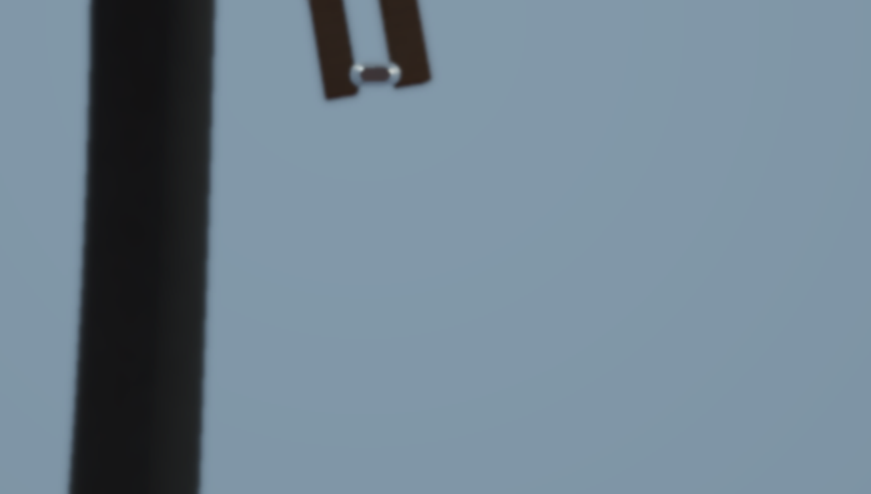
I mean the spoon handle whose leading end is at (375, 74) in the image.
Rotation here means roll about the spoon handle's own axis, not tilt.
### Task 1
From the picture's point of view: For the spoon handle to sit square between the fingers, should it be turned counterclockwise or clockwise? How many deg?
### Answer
Counterclockwise, 8°
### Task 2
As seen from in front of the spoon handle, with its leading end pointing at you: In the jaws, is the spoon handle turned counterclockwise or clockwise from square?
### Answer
Clockwise
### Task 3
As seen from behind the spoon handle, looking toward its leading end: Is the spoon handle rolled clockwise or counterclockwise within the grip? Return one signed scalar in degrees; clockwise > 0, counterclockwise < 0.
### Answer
-8
